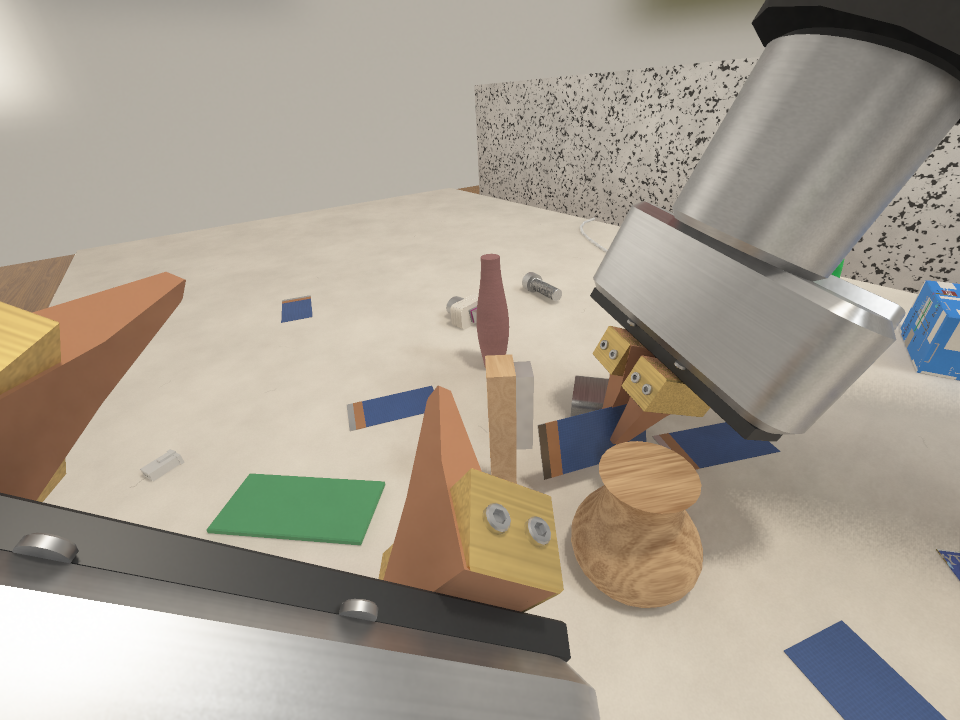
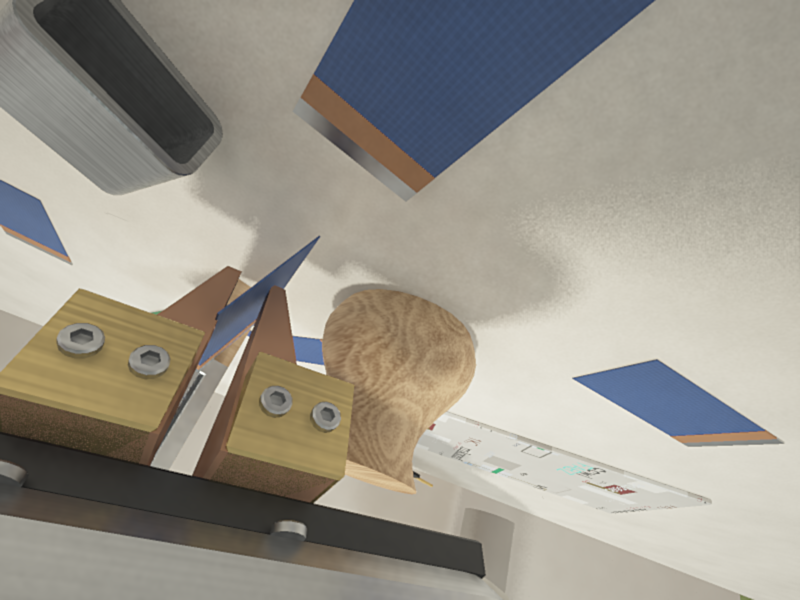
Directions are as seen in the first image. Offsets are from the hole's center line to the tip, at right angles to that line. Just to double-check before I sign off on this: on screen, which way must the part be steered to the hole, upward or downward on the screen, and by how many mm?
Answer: Upward, 21.5 mm

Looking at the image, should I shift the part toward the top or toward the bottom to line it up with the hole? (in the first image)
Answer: Shift it toward the top of the image.

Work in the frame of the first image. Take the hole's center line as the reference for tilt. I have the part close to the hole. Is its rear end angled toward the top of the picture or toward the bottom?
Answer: Top

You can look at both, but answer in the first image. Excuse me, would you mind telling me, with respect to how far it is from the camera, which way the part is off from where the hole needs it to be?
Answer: Too far from the camera

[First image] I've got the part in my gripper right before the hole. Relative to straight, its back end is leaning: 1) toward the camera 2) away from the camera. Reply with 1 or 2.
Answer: 2
